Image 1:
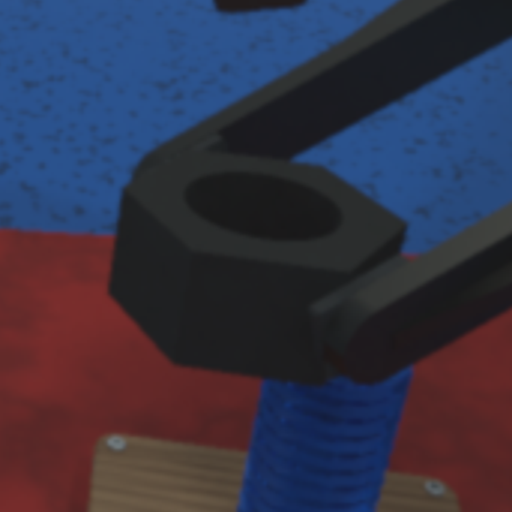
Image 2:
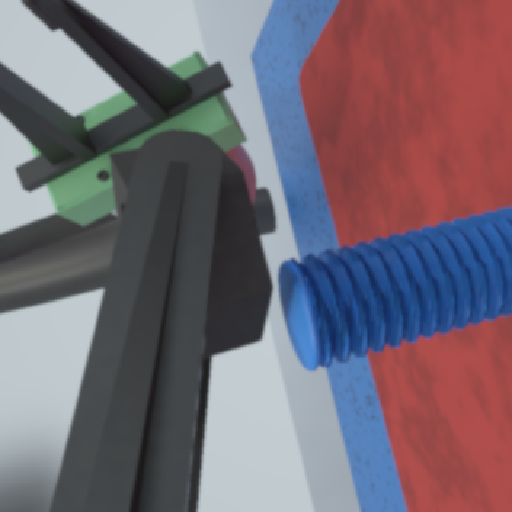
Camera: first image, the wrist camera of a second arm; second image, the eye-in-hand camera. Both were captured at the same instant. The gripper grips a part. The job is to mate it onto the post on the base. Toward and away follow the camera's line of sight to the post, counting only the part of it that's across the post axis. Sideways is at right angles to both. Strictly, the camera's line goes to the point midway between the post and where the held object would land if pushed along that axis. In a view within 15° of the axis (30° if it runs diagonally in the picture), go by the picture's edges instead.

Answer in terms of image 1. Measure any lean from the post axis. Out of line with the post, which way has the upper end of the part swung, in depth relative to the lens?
Away from the lens
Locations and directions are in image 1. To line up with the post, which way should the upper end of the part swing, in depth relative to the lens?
Toward the lens
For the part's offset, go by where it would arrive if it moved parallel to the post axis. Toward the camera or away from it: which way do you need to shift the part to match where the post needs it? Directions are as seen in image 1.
Away
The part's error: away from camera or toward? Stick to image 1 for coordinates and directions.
Toward the camera.
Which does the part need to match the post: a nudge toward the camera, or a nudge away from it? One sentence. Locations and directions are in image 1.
It needs a nudge away from the camera.
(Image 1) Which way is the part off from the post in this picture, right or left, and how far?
Left, 17.0 mm
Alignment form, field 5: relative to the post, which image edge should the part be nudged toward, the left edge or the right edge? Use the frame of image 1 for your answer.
Right edge
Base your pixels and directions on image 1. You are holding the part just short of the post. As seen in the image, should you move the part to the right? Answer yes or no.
Yes
